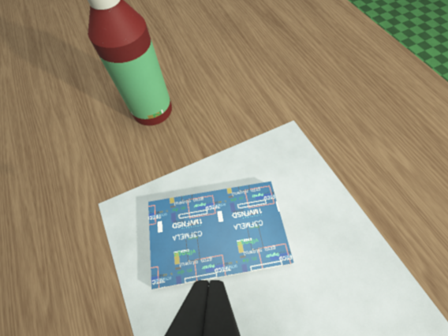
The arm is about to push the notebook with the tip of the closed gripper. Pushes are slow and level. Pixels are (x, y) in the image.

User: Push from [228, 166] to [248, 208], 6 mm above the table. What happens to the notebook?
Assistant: It slides, and turns clockwise by about 20° (seen from above).
